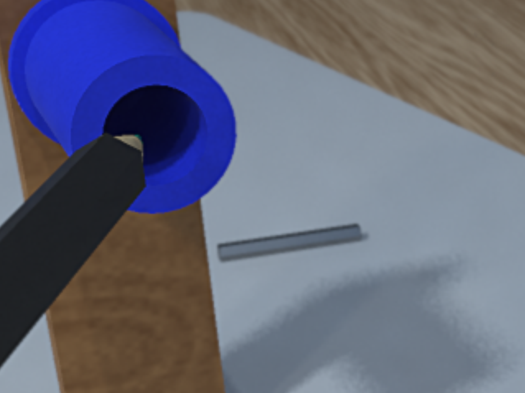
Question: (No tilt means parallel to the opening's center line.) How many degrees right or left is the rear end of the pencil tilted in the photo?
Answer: 29° left.
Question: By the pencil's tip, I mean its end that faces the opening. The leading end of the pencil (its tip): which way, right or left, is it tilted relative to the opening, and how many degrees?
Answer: Right, 29°
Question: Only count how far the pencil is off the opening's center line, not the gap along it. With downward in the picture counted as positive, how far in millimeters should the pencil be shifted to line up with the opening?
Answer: +2.7 mm
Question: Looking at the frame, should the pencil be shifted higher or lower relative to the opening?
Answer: Lower
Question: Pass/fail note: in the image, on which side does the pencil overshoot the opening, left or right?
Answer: Left
